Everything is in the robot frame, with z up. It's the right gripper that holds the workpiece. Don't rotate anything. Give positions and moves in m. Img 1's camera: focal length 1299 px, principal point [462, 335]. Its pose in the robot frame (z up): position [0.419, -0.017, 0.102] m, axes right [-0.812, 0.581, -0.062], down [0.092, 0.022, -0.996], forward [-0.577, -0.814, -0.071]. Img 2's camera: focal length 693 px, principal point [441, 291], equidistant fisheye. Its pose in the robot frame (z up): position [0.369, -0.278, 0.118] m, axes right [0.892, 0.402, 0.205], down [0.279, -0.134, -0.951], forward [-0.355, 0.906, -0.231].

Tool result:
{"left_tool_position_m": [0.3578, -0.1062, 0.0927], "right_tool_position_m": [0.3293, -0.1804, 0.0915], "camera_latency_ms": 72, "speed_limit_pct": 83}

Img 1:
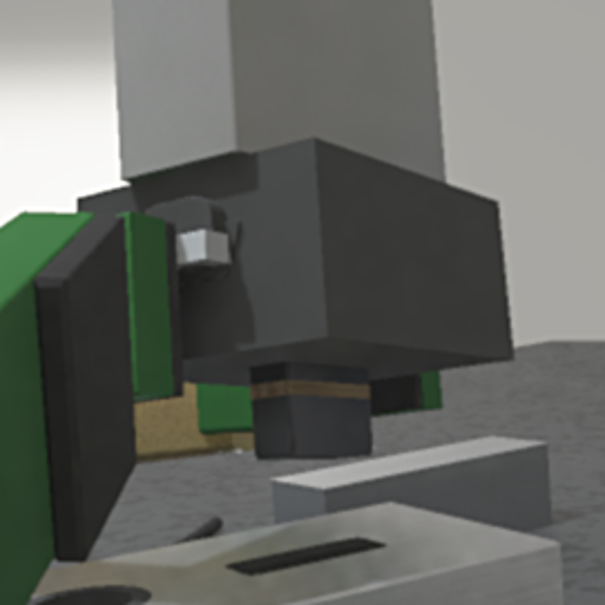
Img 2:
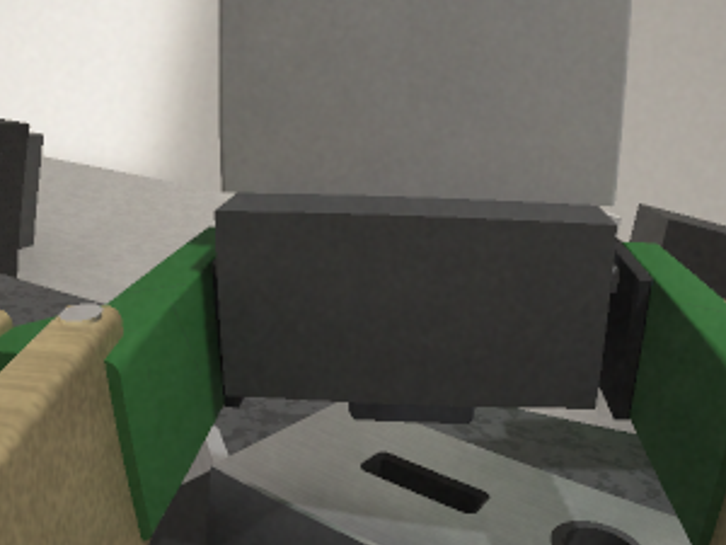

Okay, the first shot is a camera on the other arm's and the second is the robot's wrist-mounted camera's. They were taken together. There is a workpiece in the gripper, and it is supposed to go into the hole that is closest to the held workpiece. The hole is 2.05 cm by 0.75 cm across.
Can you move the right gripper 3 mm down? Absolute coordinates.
[0.3293, -0.1804, 0.0885]
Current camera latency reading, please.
72 ms
